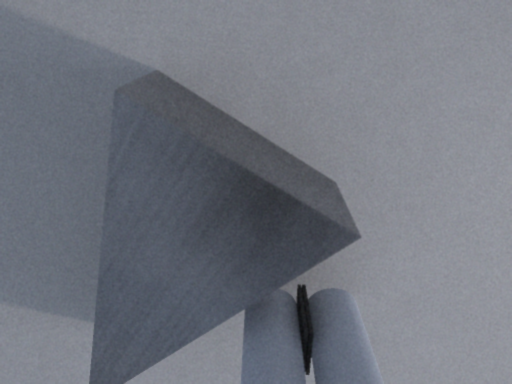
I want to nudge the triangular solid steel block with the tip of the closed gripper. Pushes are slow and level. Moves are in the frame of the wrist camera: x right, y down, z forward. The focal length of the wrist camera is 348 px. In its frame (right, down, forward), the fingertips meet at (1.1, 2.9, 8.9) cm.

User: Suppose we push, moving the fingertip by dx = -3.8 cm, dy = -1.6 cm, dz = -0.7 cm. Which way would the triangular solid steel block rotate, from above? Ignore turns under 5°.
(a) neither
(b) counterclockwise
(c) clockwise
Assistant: c
